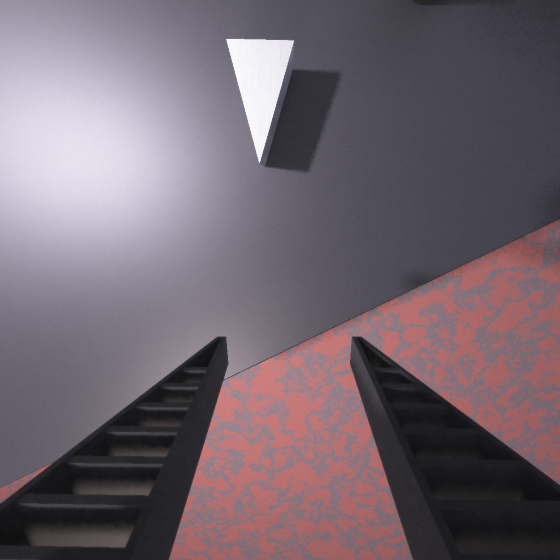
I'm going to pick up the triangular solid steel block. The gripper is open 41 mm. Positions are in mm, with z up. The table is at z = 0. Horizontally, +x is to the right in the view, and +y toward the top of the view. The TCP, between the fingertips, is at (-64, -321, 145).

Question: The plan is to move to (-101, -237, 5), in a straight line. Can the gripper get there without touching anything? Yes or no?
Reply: No
